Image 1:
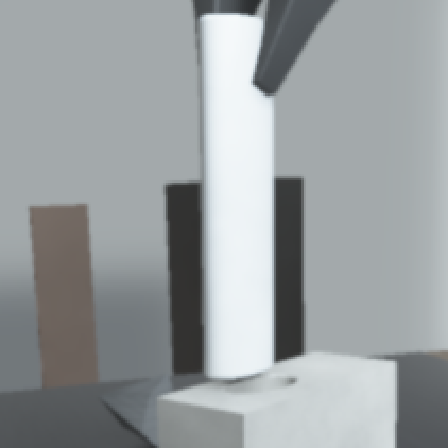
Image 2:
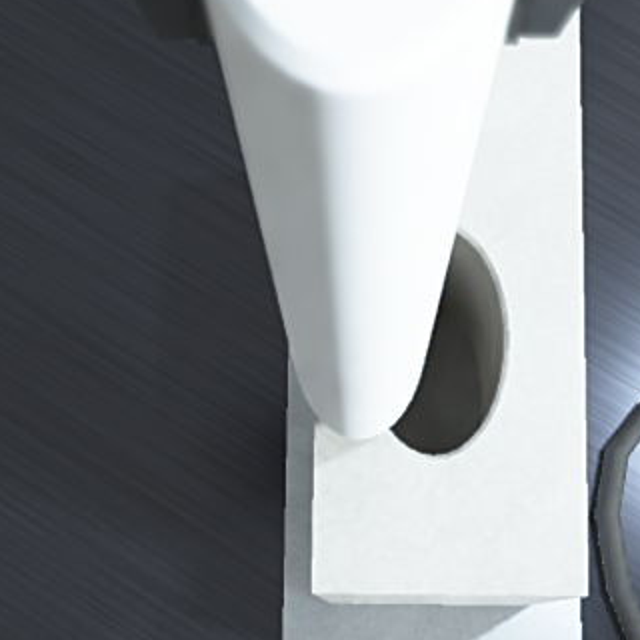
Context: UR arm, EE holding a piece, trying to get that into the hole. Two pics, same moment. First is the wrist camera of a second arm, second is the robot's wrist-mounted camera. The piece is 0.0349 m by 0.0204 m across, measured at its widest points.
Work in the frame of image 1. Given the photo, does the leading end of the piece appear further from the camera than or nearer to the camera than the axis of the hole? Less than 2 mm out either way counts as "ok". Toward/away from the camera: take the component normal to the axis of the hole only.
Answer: Further
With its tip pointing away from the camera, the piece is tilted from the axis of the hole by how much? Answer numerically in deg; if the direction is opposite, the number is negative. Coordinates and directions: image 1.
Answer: 1
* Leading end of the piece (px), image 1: (239,371)
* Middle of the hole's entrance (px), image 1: (260,383)
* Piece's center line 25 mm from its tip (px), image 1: (238,308)
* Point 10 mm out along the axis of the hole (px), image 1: (260,358)
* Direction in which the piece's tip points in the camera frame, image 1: [0.02, 0.97, 0.23]
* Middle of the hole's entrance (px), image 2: (434,338)
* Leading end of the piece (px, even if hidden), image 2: (358,325)
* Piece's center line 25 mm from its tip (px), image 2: (358,282)
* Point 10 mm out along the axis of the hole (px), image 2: (436,323)
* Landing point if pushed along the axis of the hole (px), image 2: (358,330)
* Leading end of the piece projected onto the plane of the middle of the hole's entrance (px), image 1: (239,379)
